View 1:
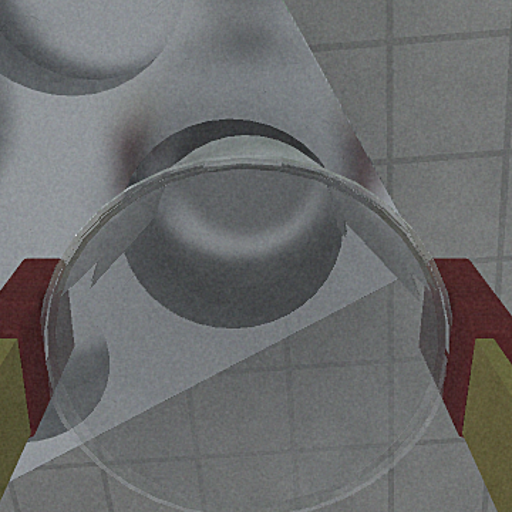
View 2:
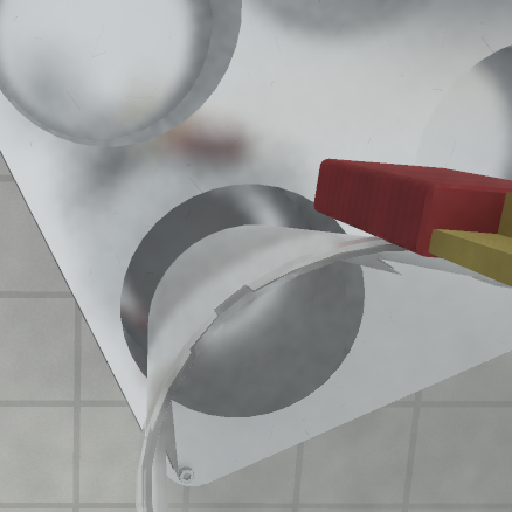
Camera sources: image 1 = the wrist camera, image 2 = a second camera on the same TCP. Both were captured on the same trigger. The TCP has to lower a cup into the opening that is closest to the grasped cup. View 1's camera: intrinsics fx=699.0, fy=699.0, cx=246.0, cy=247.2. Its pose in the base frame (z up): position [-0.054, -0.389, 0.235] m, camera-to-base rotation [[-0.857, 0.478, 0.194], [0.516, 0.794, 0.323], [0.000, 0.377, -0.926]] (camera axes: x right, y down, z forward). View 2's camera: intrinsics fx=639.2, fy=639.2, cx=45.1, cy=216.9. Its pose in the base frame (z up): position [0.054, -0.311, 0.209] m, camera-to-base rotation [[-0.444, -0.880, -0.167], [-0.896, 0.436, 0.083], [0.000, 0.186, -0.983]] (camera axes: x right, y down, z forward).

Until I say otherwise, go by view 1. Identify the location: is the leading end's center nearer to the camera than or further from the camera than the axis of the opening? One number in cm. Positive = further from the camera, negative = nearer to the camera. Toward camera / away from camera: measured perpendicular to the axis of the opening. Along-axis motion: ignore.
-0.18
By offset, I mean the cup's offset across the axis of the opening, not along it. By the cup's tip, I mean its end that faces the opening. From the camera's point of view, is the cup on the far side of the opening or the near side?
The near side
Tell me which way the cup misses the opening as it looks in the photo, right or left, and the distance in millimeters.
Right, 4.1 millimeters
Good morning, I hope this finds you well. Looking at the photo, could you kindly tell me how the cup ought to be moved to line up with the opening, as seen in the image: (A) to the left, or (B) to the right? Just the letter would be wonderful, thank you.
A
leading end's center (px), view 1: (246, 227)
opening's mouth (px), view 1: (231, 230)
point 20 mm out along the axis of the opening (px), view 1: (229, 258)
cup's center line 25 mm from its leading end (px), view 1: (246, 264)
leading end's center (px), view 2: (249, 324)
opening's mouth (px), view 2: (242, 304)
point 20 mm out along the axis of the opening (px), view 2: (269, 333)
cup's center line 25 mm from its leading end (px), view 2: (286, 365)
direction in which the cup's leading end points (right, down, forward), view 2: [0.00, -0.19, 0.98]
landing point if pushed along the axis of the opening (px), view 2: (246, 321)
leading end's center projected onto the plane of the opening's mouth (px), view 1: (246, 224)
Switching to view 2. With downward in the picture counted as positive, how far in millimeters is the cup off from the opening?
+4.3 mm
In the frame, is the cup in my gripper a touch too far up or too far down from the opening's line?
down
